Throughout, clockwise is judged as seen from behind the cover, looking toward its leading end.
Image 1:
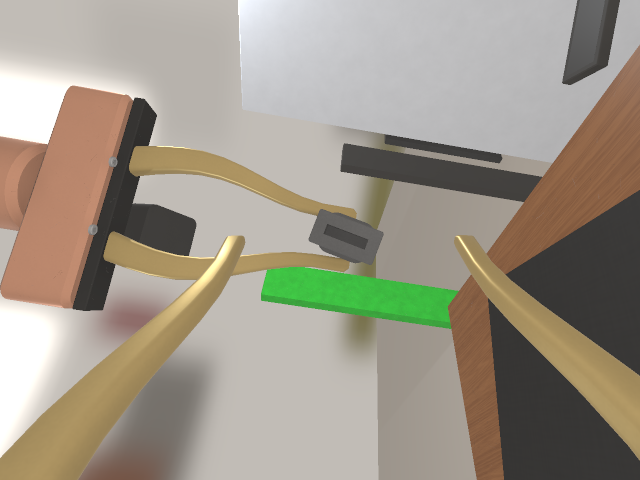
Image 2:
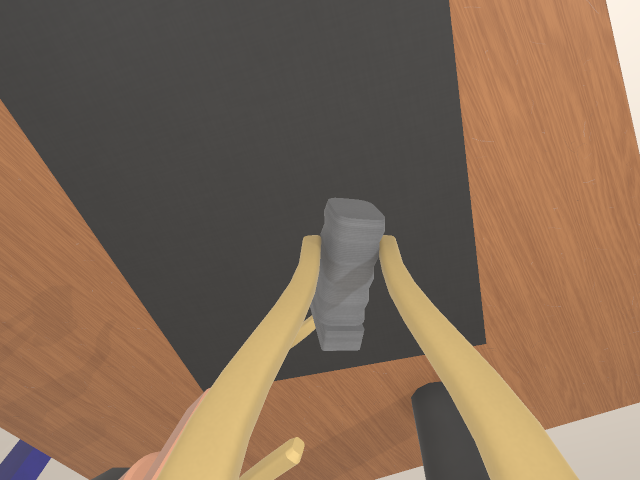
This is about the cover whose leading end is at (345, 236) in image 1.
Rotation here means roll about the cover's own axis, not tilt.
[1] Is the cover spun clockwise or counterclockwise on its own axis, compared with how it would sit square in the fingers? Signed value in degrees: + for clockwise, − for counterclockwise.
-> -13
